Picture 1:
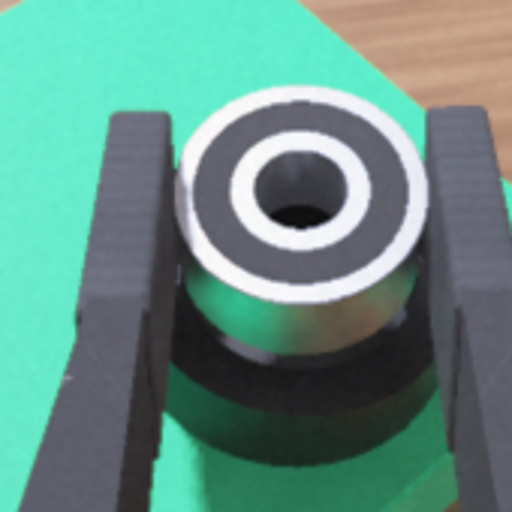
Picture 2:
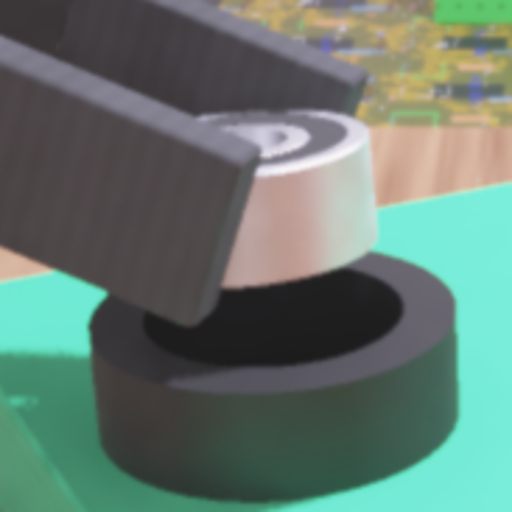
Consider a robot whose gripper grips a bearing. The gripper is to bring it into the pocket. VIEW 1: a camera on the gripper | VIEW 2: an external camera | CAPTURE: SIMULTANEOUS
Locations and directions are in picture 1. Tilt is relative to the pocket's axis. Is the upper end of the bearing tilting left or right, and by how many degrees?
Left, 3 degrees

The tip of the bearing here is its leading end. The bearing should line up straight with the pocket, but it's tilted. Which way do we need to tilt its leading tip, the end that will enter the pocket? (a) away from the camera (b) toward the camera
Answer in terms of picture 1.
b

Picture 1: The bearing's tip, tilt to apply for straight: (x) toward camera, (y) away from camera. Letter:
x

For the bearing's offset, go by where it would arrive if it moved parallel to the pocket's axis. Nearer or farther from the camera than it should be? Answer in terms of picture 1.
nearer

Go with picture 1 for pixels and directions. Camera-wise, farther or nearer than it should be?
Nearer
